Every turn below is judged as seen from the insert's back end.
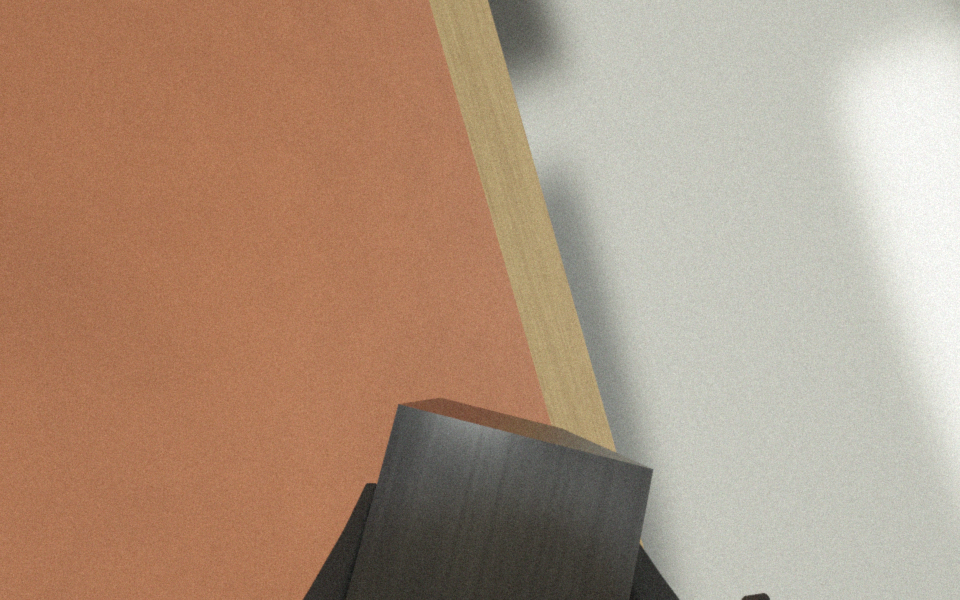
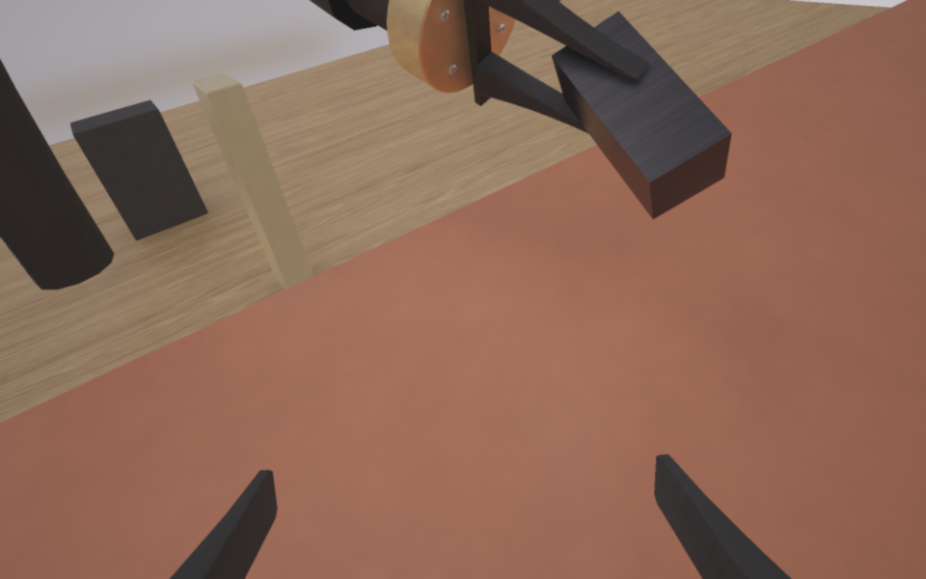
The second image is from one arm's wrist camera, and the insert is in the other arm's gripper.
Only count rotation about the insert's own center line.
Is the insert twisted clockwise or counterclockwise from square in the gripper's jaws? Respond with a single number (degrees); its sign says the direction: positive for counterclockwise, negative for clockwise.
-16.1
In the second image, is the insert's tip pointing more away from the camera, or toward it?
toward
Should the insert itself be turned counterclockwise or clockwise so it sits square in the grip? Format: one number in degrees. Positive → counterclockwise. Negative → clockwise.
+16.1
